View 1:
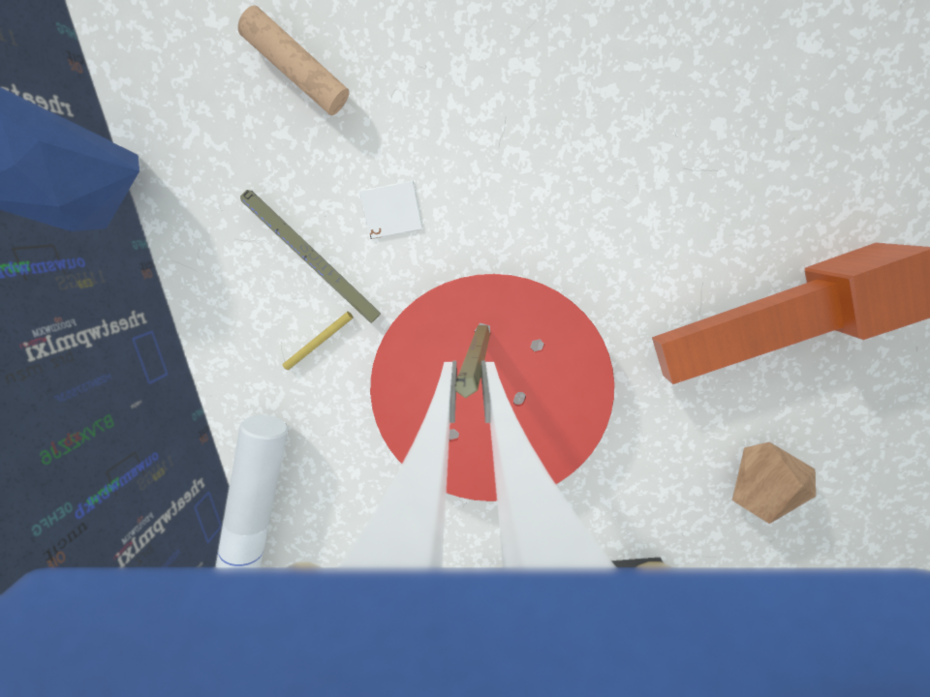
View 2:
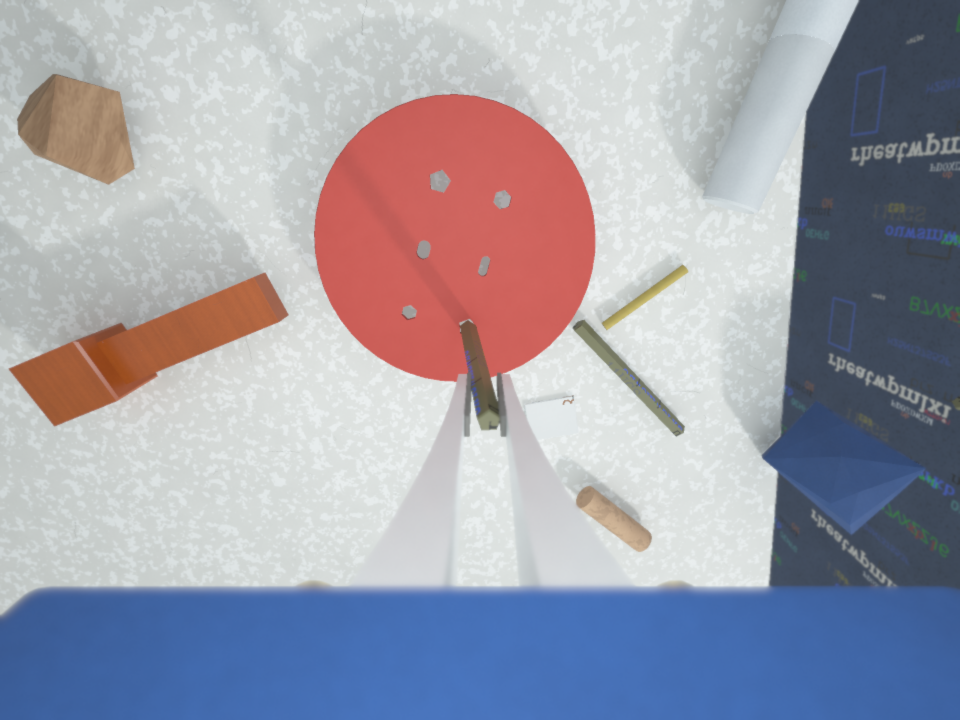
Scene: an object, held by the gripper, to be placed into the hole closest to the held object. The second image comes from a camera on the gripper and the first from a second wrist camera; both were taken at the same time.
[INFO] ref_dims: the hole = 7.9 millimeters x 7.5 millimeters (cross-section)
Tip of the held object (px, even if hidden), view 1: (482, 331)
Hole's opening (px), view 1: (483, 331)
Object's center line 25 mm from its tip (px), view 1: (478, 343)
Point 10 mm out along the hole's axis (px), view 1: (483, 336)
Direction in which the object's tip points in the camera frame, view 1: [0.10, -0.23, 0.97]
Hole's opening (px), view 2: (467, 327)
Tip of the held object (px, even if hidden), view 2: (467, 327)
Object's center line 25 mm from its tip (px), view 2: (472, 348)
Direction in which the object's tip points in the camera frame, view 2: [-0.10, -0.39, 0.92]
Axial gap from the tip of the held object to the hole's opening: 0.4 mm
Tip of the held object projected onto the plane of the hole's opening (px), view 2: (467, 327)
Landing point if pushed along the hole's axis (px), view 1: (482, 331)
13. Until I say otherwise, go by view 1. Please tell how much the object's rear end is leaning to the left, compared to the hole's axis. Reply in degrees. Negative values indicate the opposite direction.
4
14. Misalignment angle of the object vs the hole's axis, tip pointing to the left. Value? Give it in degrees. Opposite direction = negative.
-4
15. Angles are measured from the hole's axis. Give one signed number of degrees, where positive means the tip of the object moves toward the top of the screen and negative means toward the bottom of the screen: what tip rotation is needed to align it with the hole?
3
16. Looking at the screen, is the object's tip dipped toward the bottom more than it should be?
Yes
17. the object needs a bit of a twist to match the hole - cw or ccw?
cw
